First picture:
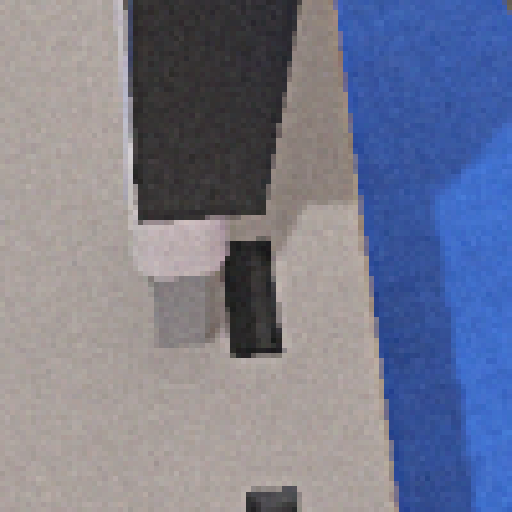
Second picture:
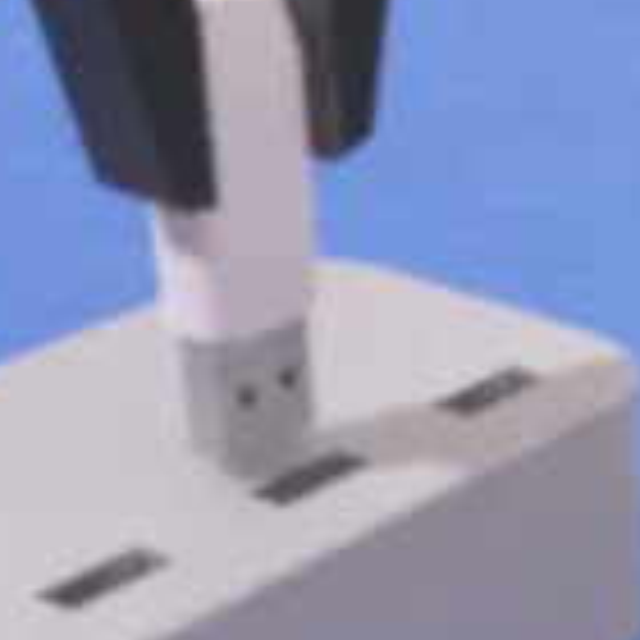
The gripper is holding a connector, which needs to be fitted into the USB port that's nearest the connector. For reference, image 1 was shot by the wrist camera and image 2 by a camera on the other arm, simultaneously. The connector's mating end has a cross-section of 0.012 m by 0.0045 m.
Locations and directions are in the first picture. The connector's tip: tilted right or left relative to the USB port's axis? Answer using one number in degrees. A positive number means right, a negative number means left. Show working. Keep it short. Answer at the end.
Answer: Tip at (176, 289)
10 mm back along its center line: (175, 221)
If it were straight, that would be at (175, 221)
The difference has a component of 0.0 px right
At about 11.73 px/mm, that's 0.0 / 11.73 = 0.0 mm
Its rear end leans asin(0.0 / 10) = 0° that way
Answer: 0
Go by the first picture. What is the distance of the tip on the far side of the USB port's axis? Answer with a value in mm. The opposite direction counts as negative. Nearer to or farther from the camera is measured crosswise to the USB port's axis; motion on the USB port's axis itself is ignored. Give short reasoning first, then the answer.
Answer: The first picture: tip at (176, 289), USB port at (251, 297)
The second picture: tip at (254, 437), USB port at (310, 478)
Let g be the gap along the axis, d the offset away from the first picture's camera, and s the offset to the right in the first picture
s ≈ -6.8 mm
In the first picture it looks 0.5 mm out along the axis: 0.55 g + 0.83 d + 0.03 s = 0.5
In the second picture it looks 4.0 mm out along the axis: 0.9 g + 0.27 d - 0.33 s = 4.0
Solving: g = 2.1 mm, d = -0.6 mm
Answer: -0.6
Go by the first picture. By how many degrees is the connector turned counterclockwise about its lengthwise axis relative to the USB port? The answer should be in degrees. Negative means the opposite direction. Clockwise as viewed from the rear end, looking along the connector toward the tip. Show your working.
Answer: Across its tip, its midline runs from (151, 291) to (201, 287)
Matched to the USB port, that would run from (151, 291) to (201, 287)
So it's rolled about 0°
Answer: 0
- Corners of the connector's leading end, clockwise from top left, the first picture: (146, 234), (195, 230), (207, 346), (156, 350)
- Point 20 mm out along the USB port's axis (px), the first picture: (257, 156)
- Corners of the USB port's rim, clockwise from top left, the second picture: (244, 493), (337, 449), (375, 462), (283, 507)
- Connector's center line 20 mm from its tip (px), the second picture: (235, 234)
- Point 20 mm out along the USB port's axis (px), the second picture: (294, 274)
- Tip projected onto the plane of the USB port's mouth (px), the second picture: (256, 458)
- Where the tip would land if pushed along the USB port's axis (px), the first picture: (176, 303)
